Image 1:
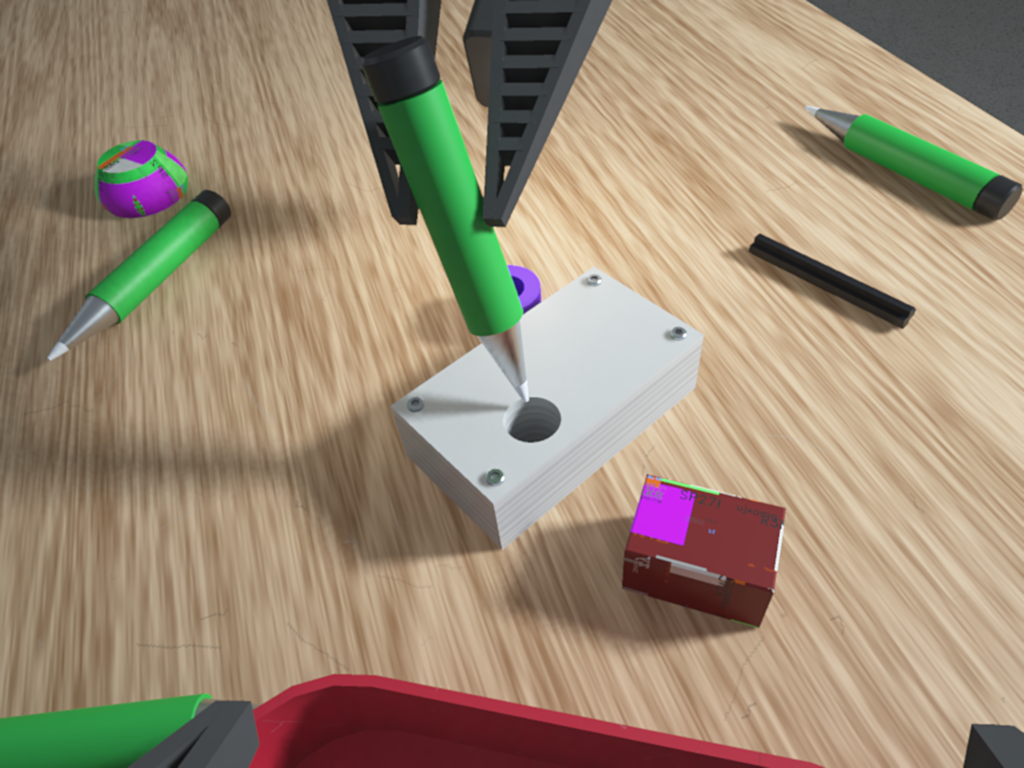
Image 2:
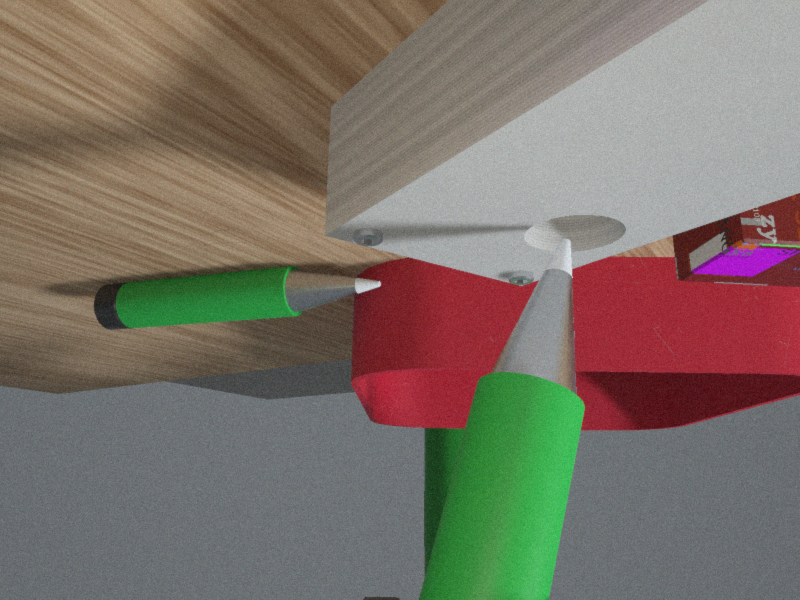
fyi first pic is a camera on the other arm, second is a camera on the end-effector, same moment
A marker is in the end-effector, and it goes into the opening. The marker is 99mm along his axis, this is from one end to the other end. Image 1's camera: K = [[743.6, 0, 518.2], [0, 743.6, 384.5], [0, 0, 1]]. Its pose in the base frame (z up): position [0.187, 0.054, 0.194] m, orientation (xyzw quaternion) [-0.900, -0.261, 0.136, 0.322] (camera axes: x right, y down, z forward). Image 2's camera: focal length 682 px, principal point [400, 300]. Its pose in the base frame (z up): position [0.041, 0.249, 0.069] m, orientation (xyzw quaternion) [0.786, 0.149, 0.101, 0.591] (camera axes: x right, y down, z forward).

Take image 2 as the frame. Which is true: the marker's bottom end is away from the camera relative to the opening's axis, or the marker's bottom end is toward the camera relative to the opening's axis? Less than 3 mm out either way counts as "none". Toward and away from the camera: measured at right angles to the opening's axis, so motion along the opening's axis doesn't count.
Toward
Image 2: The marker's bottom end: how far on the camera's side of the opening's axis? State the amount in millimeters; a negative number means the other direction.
4.7
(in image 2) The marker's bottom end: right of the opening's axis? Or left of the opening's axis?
Left
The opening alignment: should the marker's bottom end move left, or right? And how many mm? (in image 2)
1.5 mm right
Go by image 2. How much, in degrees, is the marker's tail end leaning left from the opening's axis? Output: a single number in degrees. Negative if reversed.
13
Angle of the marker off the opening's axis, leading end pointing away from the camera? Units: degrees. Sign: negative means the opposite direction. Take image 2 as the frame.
15
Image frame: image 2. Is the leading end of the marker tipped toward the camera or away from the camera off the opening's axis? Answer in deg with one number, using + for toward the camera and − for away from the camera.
-15
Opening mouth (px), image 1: [532, 419]
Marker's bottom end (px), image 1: [525, 400]
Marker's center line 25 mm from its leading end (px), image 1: [498, 328]
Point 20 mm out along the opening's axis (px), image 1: [527, 373]
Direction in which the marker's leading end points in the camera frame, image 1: [0.30, 0.79, 0.54]
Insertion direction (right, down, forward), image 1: [0.08, 0.65, 0.76]
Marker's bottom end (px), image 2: [565, 241]
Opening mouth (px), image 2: [574, 234]
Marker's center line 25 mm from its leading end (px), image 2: [533, 379]
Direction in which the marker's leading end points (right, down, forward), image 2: [0.29, -0.85, 0.44]
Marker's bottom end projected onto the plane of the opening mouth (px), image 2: [564, 224]
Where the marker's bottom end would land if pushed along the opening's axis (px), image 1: [526, 406]
